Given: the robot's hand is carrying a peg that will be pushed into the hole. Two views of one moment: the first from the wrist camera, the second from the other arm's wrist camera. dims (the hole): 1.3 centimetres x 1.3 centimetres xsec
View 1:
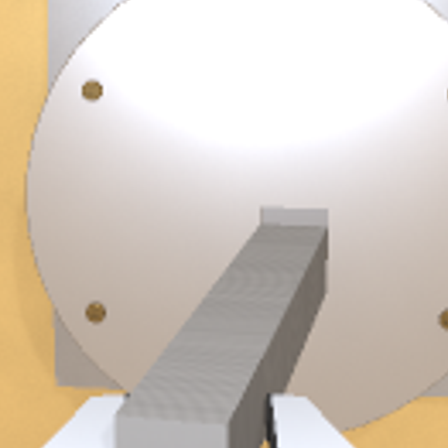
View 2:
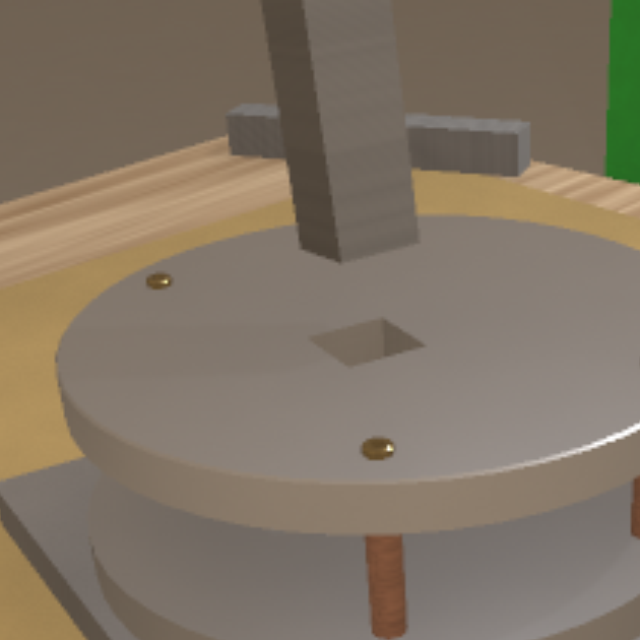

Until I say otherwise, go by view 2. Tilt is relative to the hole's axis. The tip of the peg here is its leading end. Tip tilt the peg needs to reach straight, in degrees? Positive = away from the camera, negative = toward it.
+6.0°
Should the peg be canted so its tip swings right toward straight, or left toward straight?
Left
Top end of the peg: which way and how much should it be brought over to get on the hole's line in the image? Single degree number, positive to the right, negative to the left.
4.2°
